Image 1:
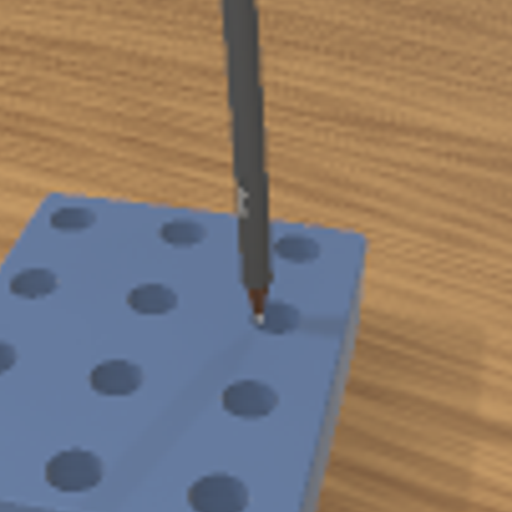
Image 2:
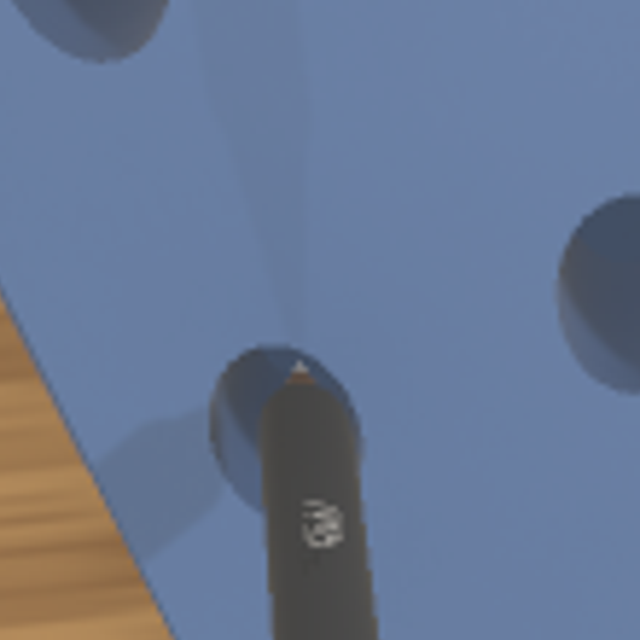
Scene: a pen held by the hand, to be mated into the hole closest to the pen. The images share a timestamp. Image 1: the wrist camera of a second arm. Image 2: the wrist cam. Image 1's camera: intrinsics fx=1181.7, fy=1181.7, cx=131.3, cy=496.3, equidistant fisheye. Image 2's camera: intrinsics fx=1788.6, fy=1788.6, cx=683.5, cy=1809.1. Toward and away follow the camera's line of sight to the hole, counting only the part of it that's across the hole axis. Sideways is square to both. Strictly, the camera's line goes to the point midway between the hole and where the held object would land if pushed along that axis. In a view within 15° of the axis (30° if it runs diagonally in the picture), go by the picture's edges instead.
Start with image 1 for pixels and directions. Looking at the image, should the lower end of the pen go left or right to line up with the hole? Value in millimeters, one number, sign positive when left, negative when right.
-4.0

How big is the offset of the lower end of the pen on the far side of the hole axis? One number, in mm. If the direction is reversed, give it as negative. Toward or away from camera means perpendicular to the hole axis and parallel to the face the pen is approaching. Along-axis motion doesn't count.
-3.5

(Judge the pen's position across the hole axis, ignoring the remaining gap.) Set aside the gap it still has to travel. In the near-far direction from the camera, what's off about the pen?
It's too near the camera.

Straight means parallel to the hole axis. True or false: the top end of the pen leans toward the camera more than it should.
False

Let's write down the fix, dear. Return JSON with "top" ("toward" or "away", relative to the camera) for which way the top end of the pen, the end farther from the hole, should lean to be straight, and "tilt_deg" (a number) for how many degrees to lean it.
{"top": "toward", "tilt_deg": 5}

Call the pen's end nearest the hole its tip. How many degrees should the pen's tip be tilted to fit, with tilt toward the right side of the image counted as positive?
-5°

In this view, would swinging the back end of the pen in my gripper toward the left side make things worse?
Yes

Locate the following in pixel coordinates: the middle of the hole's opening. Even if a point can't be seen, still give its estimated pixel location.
x=276, y=317

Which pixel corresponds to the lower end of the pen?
x=259, y=324

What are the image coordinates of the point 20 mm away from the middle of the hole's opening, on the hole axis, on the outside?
x=279, y=251

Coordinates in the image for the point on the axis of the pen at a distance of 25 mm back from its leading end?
x=254, y=235

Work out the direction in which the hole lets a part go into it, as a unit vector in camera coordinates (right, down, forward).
[0.04, 0.69, 0.72]

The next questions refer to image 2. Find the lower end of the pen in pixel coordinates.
x=300, y=369

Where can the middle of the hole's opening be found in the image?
x=286, y=438

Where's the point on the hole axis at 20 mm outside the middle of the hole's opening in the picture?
x=266, y=543

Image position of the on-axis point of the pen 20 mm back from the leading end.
x=311, y=483

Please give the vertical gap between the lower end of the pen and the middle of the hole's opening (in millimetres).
0.2

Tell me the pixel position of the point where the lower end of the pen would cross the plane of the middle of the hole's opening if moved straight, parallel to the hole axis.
x=300, y=368

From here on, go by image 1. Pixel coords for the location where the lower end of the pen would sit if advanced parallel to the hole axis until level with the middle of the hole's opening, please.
x=259, y=325
